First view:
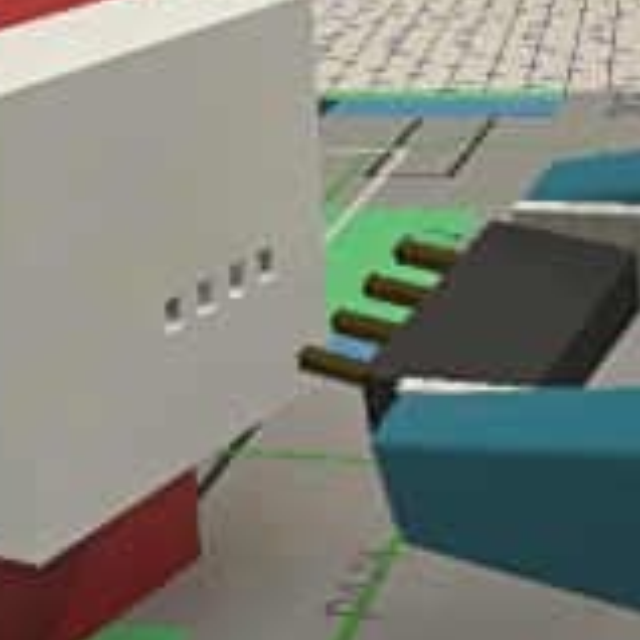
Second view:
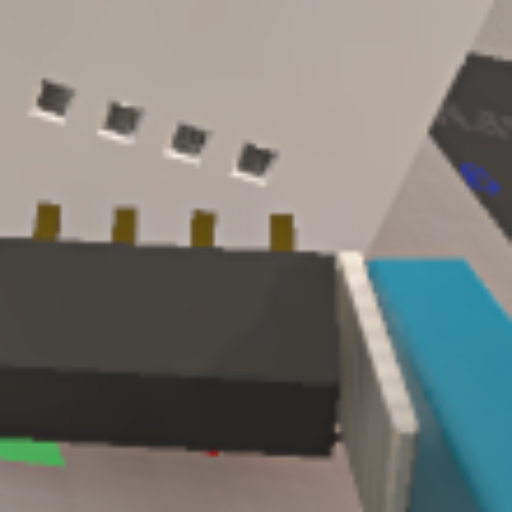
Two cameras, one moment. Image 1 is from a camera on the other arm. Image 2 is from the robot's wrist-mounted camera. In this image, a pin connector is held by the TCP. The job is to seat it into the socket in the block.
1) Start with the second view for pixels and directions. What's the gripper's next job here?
Swing the pin connector's back end 6.4 degrees right and 3.4 degrees toward the camera, pivoting on its leading end. Turn it 19.5 degrees clockwise, as seen from its back end. Then guide it straight in.
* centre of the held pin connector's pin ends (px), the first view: (351, 302)
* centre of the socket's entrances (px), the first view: (222, 287)
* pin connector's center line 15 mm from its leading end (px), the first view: (520, 345)
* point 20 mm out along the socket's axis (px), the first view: (441, 311)
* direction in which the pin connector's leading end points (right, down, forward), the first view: [-0.79, -0.20, 0.58]
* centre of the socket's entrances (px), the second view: (155, 133)
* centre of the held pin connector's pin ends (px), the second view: (164, 218)
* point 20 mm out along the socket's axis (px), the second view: (174, 280)
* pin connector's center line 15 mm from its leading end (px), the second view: (154, 358)
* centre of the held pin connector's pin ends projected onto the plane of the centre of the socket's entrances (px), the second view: (154, 133)
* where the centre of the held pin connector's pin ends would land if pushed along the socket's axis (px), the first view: (222, 288)
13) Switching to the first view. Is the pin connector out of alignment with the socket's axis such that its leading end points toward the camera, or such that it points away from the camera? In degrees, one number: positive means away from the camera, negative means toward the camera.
2.0
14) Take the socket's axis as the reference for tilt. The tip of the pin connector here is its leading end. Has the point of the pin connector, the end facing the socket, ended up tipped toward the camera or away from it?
Away from it
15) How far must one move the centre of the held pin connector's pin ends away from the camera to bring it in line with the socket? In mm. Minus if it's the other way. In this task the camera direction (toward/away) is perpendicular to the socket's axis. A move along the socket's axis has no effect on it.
0
